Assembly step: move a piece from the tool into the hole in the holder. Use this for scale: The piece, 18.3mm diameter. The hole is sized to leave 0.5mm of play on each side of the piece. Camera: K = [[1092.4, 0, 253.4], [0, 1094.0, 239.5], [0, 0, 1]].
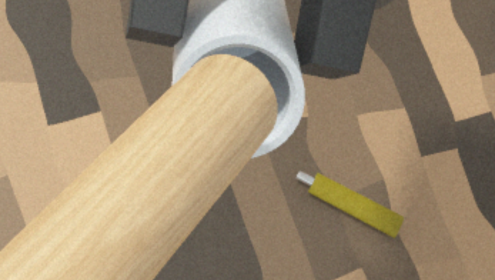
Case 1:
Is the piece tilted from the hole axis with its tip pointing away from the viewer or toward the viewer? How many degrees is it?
toward, 2°

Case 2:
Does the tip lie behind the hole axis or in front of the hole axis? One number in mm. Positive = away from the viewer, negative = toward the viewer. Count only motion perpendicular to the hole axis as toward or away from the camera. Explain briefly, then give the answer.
Tip at (229, 102), hole at (238, 99)
Gap along the axis ≈ 6.0 mm
Pushed straight in, it lands at (229, 89)
Its miss has a component of 10.4 px toward the viewer
Scale that way ≈ 5.07 px/mm
Offset = 10.4 / 5.07 = 2.1 mm
So: -2.1

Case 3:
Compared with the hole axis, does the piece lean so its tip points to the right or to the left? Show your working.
Tip at (229, 102)
50 mm back along its center line: (95, 248)
If it were straight, that would be at (239, 241)
The difference has a component of 146.4 px to the left
At about 7.06 px/mm, that's 146.4 / 7.06 = 20.7 mm
Its rear end leans asin(20.7 / 50) = 24° that way, so its tip points to the right
So: right

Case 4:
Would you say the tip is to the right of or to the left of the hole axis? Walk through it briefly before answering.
Tip at (229, 102), hole at (238, 99)
Gap along the axis ≈ 6.0 mm
Pushed straight in, it lands at (229, 89)
Its miss has a component of 8.5 px to the left
Scale that way ≈ 5.42 px/mm
Offset = 8.5 / 5.42 = 1.6 mm
So: left

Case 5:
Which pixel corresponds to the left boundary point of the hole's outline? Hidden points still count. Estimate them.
(186, 103)

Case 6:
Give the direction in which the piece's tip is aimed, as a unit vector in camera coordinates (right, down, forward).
[0.37, -0.52, 0.77]

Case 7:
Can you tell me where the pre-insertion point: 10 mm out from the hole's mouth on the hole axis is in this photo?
(240, 120)
